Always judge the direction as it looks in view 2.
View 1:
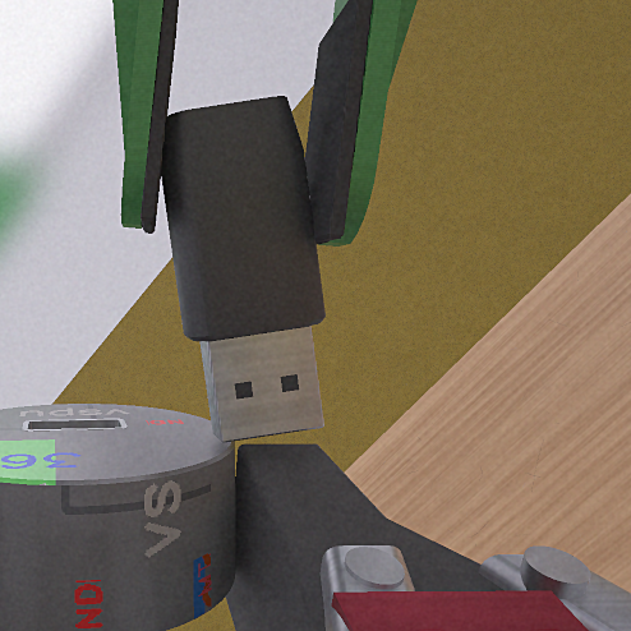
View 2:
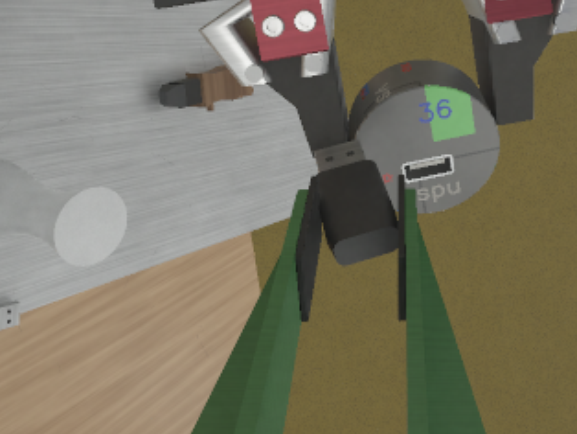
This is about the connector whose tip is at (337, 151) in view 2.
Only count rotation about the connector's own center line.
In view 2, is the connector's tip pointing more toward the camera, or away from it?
away
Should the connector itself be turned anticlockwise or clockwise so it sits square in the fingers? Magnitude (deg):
clockwise, 8 degrees
